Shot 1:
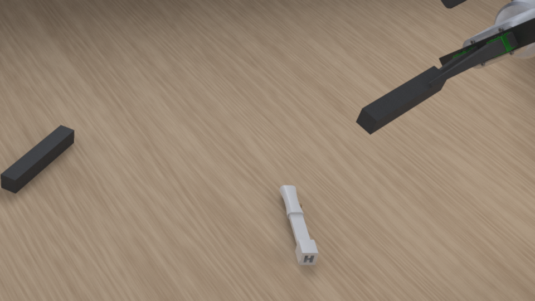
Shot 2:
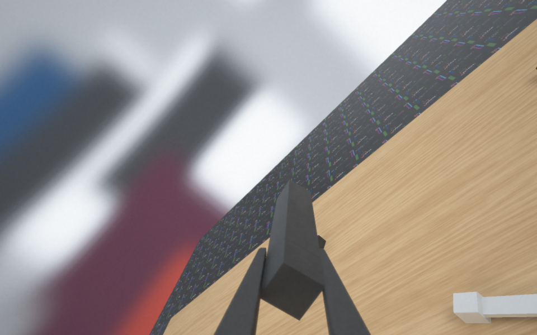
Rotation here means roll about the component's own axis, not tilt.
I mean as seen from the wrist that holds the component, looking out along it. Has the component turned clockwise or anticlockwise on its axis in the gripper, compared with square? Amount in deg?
Clockwise, 32°
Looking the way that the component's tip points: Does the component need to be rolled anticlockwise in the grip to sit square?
Yes
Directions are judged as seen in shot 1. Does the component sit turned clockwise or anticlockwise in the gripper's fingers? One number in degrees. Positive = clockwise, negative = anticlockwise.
-32
